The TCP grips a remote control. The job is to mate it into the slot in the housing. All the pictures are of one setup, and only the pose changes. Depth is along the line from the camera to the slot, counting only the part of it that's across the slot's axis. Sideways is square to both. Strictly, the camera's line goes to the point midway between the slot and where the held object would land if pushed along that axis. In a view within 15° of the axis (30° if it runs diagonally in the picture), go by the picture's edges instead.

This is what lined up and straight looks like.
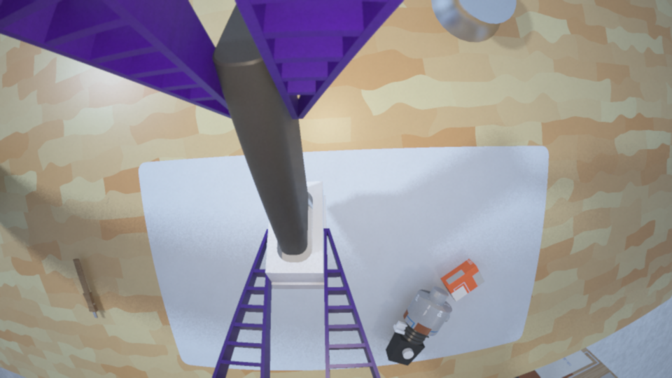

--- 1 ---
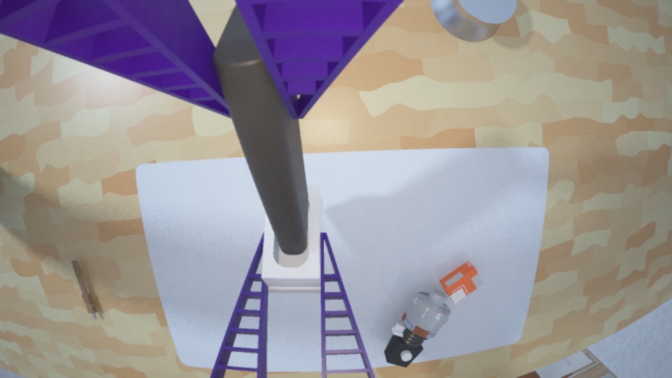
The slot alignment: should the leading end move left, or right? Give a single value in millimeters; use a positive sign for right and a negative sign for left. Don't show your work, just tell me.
-2.7

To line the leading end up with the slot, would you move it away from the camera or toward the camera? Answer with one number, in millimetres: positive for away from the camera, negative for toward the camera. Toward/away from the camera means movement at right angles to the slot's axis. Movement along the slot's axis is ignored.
-2.4
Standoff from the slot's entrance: 4.2 mm

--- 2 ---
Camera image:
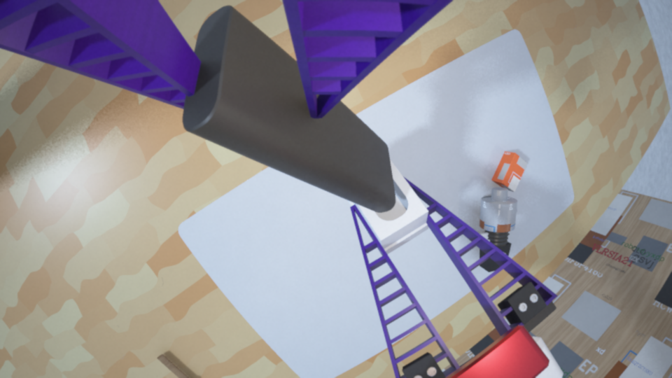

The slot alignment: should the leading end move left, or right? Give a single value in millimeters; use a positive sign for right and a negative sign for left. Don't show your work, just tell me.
-2.0

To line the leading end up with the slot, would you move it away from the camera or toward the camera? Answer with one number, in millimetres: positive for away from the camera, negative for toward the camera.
-1.0
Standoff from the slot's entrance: 9.9 mm

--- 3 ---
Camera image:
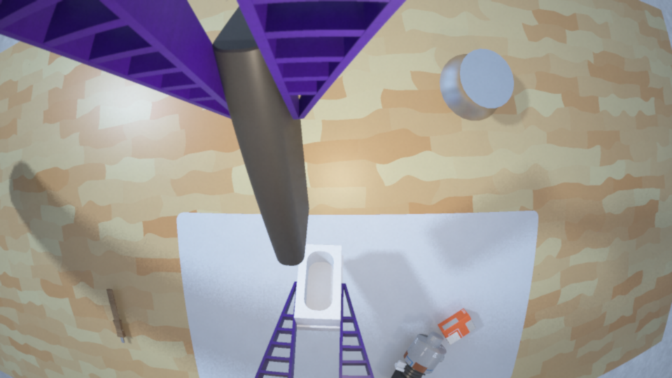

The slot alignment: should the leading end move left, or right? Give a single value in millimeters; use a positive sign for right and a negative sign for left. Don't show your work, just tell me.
11.2

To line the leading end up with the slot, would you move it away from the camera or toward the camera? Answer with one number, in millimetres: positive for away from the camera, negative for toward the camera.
-4.5
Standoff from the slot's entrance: 63.4 mm

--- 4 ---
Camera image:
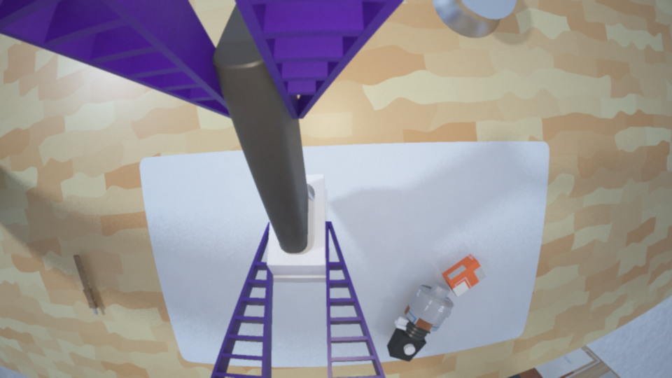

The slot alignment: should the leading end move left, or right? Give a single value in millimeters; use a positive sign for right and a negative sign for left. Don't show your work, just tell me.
1.7

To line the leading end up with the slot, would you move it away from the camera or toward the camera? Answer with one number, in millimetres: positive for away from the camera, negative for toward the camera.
2.2
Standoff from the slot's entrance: 2.7 mm

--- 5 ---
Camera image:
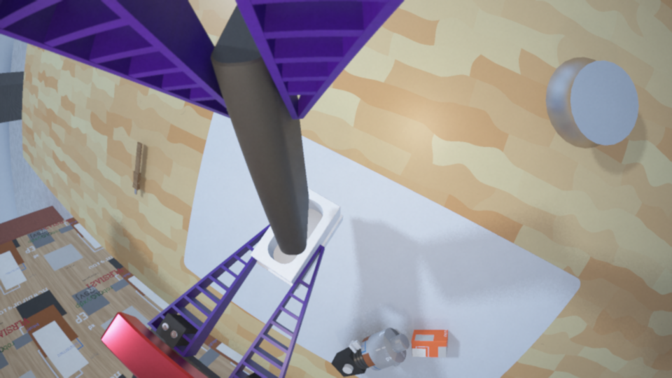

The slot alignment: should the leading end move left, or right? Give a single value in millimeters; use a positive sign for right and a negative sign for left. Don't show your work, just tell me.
-1.8

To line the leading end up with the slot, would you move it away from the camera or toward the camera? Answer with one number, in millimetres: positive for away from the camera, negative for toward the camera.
2.3
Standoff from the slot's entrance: 25.6 mm

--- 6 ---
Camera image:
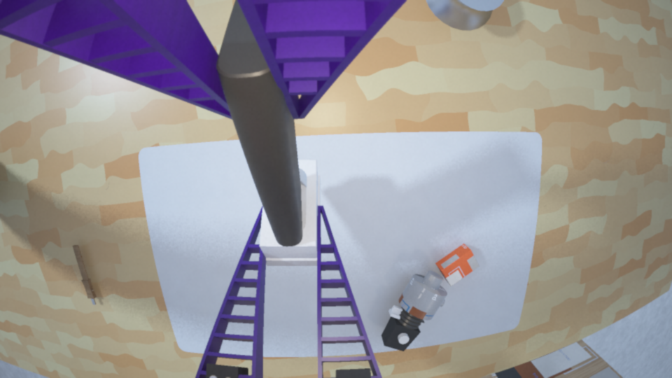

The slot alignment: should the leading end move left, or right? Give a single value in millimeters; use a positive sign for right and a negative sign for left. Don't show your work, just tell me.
2.2

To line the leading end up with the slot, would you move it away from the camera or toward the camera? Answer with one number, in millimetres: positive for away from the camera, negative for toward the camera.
8.6
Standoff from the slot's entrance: 2.2 mm
